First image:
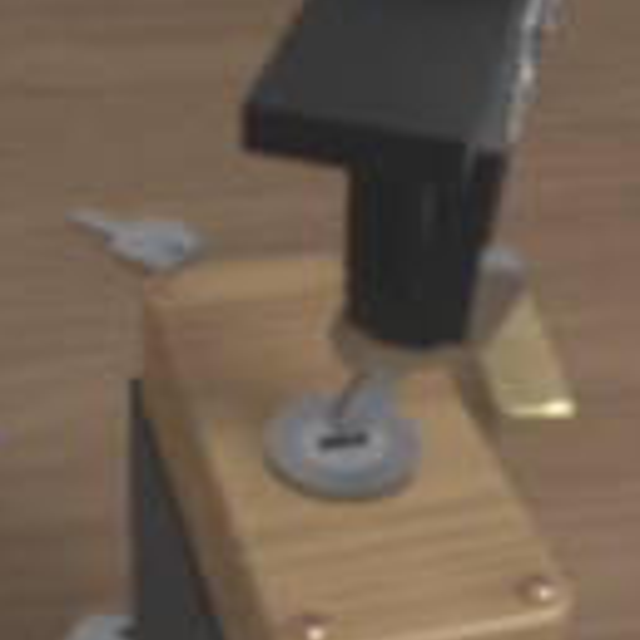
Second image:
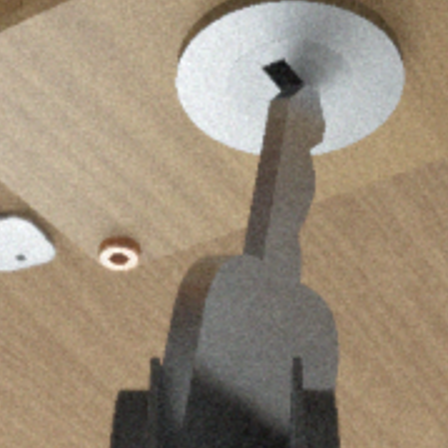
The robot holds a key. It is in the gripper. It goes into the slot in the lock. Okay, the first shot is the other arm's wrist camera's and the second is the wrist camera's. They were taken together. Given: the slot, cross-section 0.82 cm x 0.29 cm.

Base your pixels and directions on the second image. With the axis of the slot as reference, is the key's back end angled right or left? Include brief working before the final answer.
Tip at x=302, y=89
30 mm back along its center line: x=257, y=365
If it were straight, that would be at x=313, y=330
The difference has a component of 59.3 px left
At about 10.54 px/mm, that's 59.3 / 10.54 = 5.6 mm
Its back end leans asin(5.6 / 30) = 11° that way, so its tip points right
Answer: left
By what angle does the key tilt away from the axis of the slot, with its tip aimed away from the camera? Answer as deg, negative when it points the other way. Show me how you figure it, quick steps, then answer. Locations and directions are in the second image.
If it were straight, the key would be seen about 47° from end-on
It's seen about 67° from end-on
Its back end leans 67 - 47 = 20° farther from the camera, so its tip points closer to the camera
Answer: -20
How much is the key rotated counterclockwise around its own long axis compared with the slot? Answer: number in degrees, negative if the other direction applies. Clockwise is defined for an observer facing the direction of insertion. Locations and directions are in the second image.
1
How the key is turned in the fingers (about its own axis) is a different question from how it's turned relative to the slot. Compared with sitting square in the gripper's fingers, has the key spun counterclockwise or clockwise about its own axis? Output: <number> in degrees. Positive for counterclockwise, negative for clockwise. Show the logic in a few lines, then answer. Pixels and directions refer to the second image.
Across its tip, its midline runs from x=292, y=90 to x=313, y=88
Square in the fingers, that would run from x=291, y=87 to x=314, y=91
So it's rolled about 33° counterclockwise
Answer: 33
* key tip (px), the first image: x=345, y=432
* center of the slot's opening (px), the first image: x=343, y=441
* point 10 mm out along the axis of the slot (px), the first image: x=348, y=393
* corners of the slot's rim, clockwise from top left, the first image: x=316, y=439, x=364, y=432, x=370, y=443, x=321, y=450
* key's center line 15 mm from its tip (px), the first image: x=379, y=380
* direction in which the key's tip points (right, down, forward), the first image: [-0.33, 0.54, 0.77]
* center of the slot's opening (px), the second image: x=290, y=84
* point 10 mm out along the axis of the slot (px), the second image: x=292, y=154
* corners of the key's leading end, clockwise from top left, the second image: x=287, y=85, x=307, y=83, x=318, y=92, x=298, y=94
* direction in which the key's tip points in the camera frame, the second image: [0.17, -0.89, 0.43]
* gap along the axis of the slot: 0.8 mm
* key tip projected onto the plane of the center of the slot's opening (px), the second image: x=302, y=83
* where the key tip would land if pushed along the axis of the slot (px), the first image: x=344, y=436
